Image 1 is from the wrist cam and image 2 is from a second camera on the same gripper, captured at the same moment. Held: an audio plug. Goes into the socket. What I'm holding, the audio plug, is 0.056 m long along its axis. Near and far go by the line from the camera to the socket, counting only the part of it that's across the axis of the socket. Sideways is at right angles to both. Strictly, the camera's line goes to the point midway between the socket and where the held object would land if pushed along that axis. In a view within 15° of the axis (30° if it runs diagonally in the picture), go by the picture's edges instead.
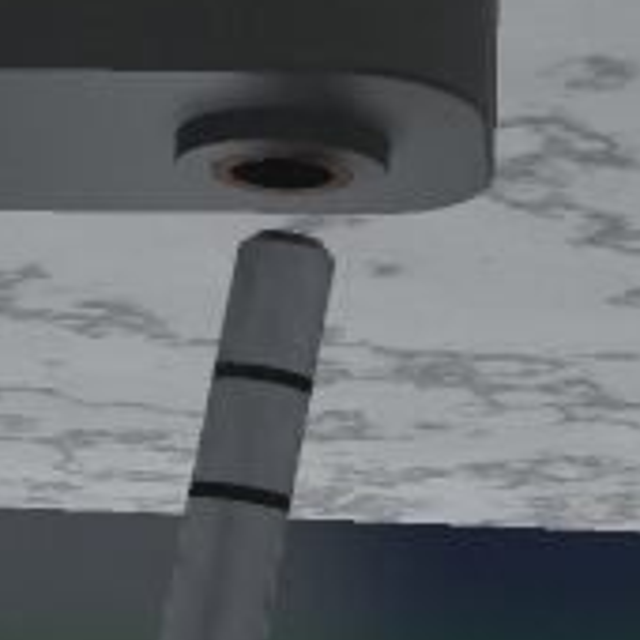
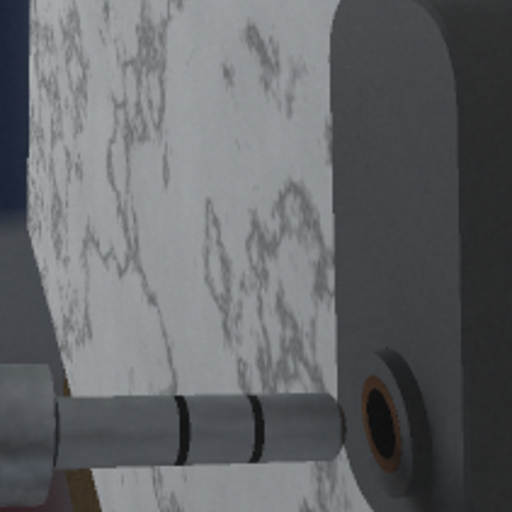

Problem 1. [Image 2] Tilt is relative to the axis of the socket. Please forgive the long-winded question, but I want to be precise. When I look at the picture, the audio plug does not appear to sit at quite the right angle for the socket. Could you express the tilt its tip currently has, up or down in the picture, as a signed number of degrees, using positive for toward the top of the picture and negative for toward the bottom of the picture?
-7°

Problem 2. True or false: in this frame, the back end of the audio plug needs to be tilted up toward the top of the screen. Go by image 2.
False

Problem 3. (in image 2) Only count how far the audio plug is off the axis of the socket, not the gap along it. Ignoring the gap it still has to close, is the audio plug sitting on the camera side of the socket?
No

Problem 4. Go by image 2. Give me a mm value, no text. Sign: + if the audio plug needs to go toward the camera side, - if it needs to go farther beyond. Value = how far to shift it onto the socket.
1.9

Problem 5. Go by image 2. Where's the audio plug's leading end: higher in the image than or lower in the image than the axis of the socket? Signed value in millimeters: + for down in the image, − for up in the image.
-0.5
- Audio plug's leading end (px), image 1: (290, 239)
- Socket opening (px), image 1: (282, 173)
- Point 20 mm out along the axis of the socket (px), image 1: (265, 481)
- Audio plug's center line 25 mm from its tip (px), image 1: (214, 627)
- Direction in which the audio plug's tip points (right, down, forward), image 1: [0.13, -0.95, 0.29]
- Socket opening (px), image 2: (381, 423)
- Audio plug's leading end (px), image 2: (337, 426)
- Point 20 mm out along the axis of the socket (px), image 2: (190, 457)
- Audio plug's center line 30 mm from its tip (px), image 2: (43, 433)
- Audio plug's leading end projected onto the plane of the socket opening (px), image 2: (373, 420)
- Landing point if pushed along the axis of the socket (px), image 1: (293, 182)
